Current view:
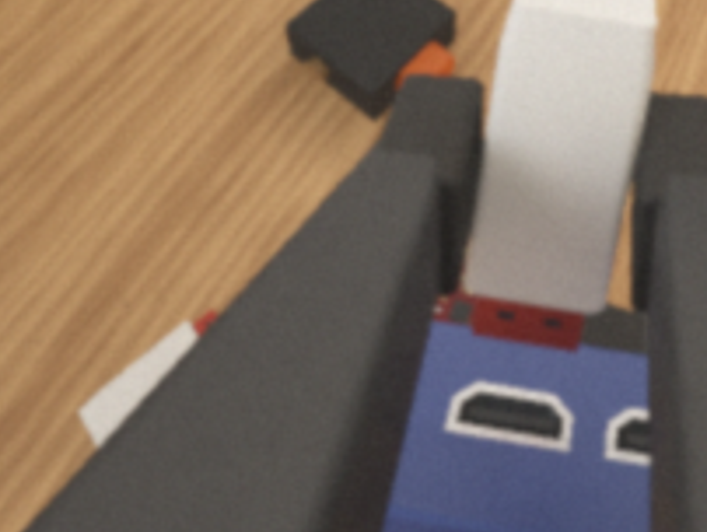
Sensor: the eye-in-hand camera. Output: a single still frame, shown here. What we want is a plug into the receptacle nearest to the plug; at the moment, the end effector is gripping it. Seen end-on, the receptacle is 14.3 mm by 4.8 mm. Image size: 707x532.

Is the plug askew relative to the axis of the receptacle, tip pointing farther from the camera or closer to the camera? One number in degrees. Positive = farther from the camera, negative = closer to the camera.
-5
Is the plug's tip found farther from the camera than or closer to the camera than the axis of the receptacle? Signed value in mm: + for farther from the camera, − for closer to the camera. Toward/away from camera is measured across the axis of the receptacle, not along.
2.9
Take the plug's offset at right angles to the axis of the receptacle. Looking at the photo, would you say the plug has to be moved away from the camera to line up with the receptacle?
No
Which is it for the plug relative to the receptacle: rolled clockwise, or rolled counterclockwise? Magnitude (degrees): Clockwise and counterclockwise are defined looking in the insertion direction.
3° counterclockwise
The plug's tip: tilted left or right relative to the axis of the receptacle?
Left
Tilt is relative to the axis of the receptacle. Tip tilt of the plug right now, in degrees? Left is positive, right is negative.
+4°
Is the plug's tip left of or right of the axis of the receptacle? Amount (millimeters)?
0.9 mm right
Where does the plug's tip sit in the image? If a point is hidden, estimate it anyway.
(526, 330)
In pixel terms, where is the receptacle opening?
(511, 414)
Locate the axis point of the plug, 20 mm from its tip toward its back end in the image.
(549, 205)
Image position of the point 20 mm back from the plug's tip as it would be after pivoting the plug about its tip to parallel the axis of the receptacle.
(538, 215)
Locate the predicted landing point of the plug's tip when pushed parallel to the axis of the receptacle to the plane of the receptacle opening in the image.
(520, 393)
